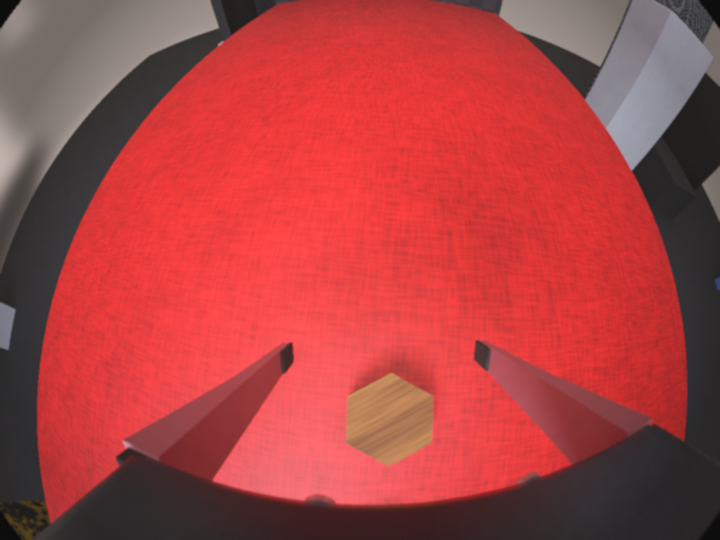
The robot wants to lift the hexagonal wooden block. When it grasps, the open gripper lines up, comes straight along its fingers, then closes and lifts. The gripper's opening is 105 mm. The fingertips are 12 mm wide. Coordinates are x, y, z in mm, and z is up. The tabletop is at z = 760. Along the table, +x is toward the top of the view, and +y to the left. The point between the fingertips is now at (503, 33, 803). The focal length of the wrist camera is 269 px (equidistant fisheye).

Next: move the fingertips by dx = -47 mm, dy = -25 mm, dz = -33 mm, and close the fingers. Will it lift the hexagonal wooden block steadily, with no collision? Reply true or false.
true

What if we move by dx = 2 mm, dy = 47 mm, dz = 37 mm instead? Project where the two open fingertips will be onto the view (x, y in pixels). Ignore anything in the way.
(190, 331) and (404, 341)

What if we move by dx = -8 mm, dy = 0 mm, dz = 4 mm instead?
(291, 365) and (478, 362)

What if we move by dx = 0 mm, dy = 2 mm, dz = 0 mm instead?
(290, 351) and (471, 349)

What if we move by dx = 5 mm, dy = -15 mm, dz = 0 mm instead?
(319, 345) and (495, 340)

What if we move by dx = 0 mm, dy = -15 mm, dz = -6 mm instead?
(320, 353) and (492, 348)

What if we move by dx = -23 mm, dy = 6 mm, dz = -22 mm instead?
(292, 389) and (455, 388)
